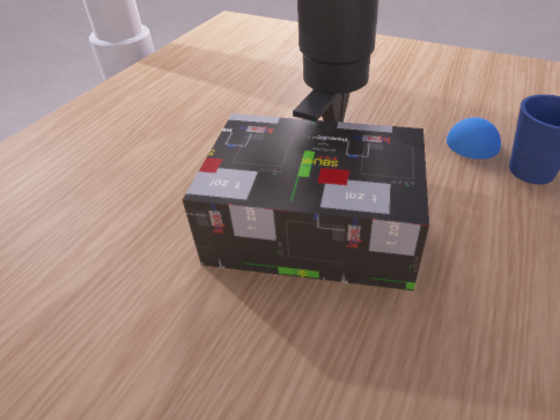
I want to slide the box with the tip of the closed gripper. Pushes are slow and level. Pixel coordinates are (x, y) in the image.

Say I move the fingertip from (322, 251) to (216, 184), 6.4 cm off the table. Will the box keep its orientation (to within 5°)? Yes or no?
No
